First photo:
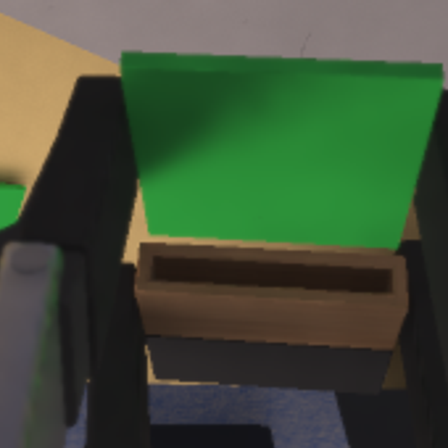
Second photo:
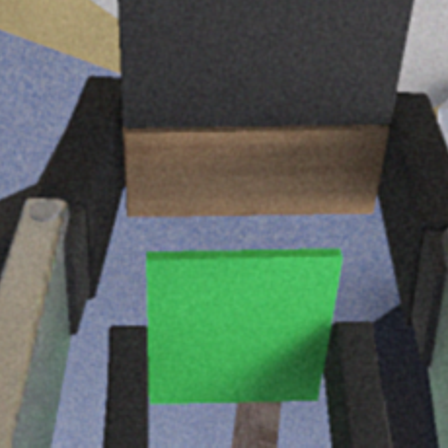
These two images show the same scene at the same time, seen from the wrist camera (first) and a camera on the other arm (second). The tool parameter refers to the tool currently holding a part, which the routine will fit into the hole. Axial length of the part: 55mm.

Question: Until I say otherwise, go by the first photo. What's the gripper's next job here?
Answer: It's lined up and straight, so slide it straight in.
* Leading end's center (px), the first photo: (272, 235)
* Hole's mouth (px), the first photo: (270, 273)
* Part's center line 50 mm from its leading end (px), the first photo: (278, 85)
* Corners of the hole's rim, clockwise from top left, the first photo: (151, 254), (392, 267), (393, 293), (149, 279)
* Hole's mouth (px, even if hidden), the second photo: (247, 198)
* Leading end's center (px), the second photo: (243, 253)
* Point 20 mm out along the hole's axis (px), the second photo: (243, 261)
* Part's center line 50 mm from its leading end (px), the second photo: (234, 385)
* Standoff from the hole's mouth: 17.3 mm
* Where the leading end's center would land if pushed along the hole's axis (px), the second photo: (247, 198)
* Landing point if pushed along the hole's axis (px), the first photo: (270, 273)
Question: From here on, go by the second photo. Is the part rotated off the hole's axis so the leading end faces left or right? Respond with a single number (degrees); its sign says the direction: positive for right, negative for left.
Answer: 0
